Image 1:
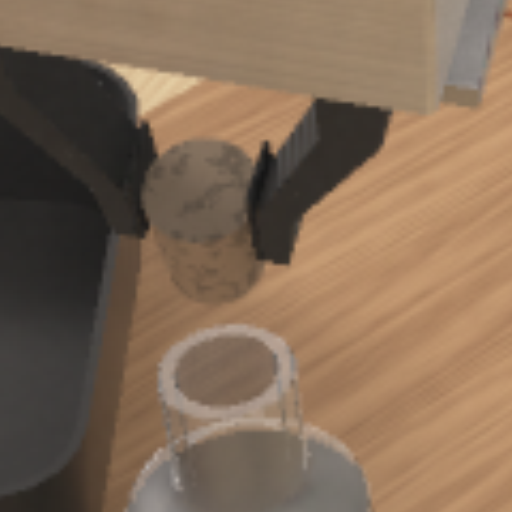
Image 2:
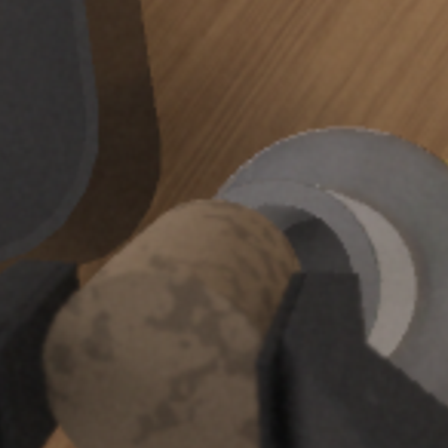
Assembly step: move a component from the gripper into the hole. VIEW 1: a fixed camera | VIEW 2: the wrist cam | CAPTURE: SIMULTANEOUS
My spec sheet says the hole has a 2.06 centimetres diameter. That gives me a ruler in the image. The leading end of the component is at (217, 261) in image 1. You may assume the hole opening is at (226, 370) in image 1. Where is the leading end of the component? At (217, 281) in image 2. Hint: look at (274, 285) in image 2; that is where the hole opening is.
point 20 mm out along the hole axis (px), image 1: (213, 292)
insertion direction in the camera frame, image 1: [0.18, 0.68, 0.71]
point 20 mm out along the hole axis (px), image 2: (226, 282)
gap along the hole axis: 2.8 cm
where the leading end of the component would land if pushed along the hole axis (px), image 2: (286, 285)
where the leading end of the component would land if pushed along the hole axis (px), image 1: (233, 371)

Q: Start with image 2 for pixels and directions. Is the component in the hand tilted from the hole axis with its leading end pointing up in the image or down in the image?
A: up

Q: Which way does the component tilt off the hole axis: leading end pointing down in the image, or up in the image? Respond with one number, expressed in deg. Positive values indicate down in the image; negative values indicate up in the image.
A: -20.6

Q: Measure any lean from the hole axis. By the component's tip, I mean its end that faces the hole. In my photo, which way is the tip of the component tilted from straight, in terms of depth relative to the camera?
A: Away from the camera

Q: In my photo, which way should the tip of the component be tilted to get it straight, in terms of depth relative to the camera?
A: Toward the camera

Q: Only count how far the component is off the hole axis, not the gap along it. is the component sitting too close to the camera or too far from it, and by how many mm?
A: too close to the camera, 2 mm

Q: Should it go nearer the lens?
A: No

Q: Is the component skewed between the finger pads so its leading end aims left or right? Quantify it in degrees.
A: 0.0°

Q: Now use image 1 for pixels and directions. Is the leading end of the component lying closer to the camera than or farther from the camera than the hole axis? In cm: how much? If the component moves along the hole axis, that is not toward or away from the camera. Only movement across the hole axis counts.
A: closer, 0.1 cm
